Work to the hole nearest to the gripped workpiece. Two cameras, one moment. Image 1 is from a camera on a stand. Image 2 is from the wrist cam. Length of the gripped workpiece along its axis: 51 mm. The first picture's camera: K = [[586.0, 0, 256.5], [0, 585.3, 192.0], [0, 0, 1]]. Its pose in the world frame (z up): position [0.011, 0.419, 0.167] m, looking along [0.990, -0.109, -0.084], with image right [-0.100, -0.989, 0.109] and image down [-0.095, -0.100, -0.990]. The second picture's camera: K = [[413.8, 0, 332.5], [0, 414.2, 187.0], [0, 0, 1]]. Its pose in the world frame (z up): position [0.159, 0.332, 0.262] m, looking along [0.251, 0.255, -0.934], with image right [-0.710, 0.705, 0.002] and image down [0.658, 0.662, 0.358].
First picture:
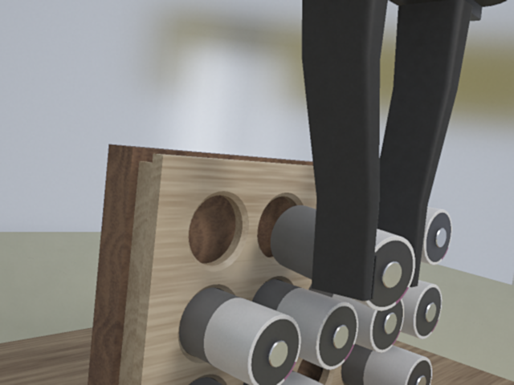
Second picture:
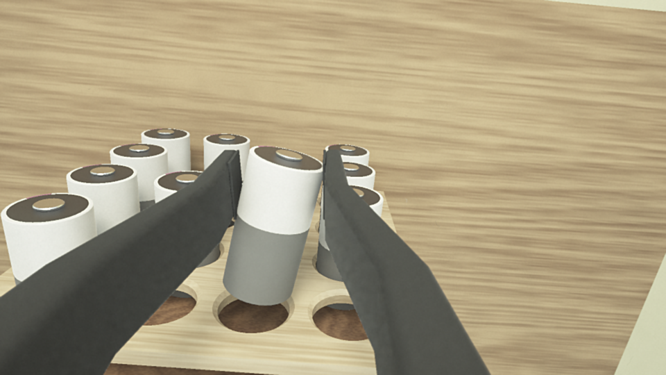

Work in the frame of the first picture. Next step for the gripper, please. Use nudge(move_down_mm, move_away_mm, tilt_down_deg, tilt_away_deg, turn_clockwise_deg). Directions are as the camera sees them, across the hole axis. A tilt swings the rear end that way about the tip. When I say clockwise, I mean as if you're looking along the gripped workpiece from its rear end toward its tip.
nudge(-1.8, 0.6, -5, 9, 0)

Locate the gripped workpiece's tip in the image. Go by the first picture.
x=295, y=236

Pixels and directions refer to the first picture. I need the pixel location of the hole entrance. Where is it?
x=282, y=228

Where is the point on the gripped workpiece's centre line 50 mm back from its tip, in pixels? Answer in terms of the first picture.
x=389, y=274

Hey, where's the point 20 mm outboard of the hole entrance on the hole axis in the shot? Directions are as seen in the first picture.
x=320, y=237

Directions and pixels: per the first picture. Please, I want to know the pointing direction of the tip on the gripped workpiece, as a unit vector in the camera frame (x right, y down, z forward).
[-0.58, -0.19, 0.79]

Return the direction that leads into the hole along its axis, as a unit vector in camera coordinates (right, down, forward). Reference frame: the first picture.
[-0.71, -0.14, 0.69]

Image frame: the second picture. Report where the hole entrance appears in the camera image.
x=254, y=305

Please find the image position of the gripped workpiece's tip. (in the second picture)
x=258, y=284

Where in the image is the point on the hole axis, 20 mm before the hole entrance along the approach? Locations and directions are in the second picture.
x=255, y=259

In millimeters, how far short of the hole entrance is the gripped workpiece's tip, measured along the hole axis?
8.1 mm

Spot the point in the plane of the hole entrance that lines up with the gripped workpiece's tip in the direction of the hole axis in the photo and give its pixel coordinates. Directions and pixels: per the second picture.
x=257, y=302

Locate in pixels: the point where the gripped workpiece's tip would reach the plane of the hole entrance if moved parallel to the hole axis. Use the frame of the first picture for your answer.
x=280, y=232
